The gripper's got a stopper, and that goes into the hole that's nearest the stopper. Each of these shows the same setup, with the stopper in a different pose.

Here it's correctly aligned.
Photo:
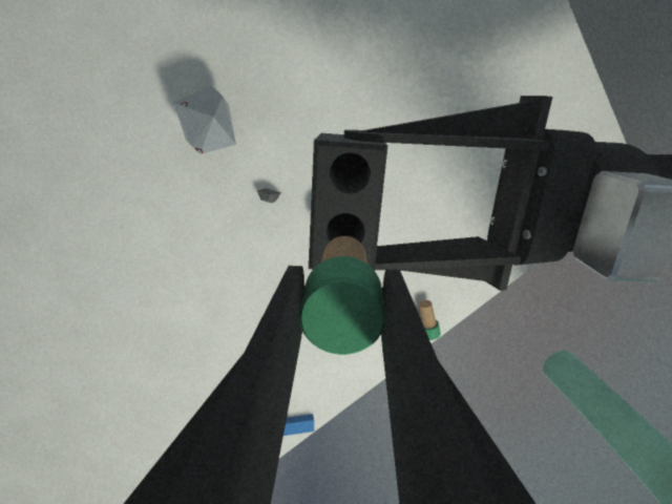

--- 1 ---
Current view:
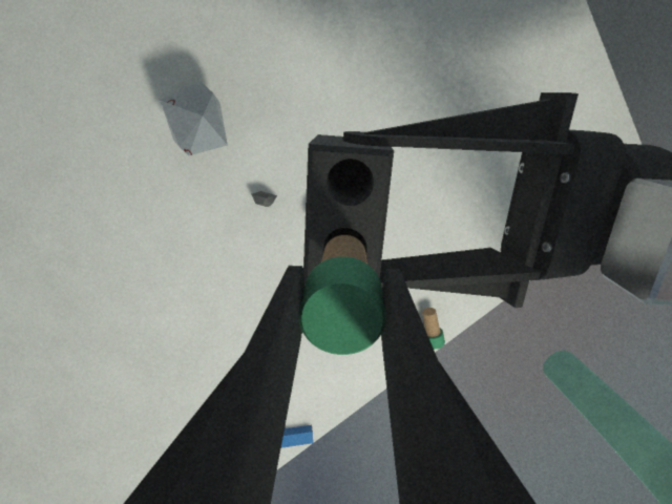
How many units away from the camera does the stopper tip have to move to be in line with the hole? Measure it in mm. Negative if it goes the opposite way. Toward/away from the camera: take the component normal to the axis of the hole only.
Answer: 0.0

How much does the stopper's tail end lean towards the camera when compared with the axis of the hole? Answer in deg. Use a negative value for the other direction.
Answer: -0.5

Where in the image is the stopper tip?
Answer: [344, 255]

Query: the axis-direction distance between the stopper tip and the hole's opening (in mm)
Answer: 6.2

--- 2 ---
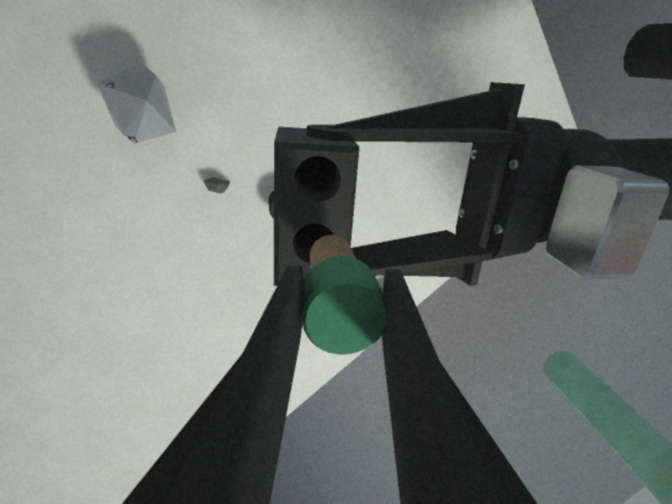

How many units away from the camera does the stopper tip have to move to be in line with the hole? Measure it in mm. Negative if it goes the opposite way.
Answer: -0.8

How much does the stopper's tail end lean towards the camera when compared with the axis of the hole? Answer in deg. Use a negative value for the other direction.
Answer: 3.0

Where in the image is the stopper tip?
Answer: [331, 255]

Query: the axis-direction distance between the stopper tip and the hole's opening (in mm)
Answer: 10.5

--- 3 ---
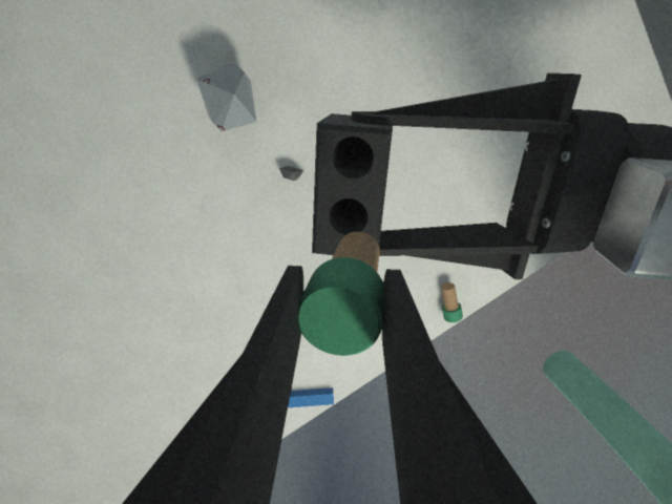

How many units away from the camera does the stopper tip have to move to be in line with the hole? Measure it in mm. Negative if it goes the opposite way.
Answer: -1.0

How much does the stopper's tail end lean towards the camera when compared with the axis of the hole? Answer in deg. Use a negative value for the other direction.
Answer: -0.6

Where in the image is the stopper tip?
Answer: [358, 251]

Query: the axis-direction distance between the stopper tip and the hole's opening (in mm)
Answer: 29.6

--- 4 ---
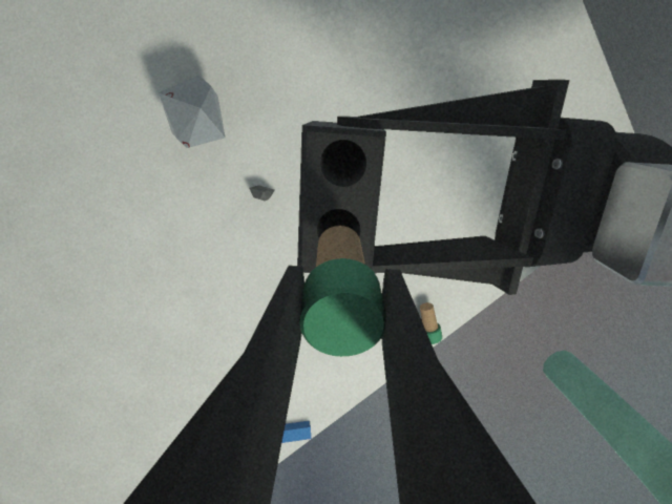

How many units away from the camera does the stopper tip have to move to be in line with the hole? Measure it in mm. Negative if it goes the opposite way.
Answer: -2.1

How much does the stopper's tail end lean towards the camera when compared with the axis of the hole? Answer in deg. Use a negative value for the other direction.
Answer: -7.8

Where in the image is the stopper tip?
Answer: [339, 245]

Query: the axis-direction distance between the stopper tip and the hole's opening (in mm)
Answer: 11.0
